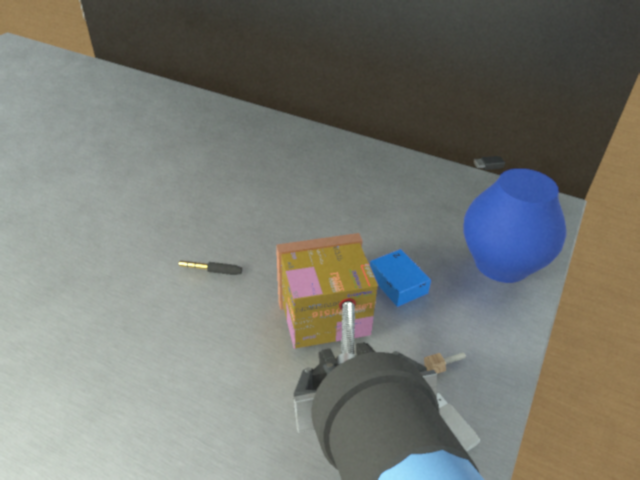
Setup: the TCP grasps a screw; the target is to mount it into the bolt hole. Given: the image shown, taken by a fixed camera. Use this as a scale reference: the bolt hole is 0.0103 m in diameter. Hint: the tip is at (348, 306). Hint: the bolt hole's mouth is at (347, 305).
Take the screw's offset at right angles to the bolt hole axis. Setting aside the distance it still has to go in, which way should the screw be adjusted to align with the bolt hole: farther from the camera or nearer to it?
Farther
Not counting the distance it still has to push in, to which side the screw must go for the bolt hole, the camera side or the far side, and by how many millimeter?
To the far side, 3.8 mm.
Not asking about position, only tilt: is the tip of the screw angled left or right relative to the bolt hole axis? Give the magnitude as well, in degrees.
15.6 degrees right
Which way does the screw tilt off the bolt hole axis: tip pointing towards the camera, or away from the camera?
Away
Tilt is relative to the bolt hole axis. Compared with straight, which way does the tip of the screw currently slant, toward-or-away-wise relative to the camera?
Away from the camera
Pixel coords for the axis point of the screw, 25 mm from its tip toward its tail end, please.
(348, 330)
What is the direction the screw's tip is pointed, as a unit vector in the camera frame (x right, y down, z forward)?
[0.05, -0.67, 0.74]
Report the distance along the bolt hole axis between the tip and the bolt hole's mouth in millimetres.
4.4 mm
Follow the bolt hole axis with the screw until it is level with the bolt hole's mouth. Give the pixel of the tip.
(347, 302)
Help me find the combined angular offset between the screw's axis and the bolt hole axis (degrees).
16.4
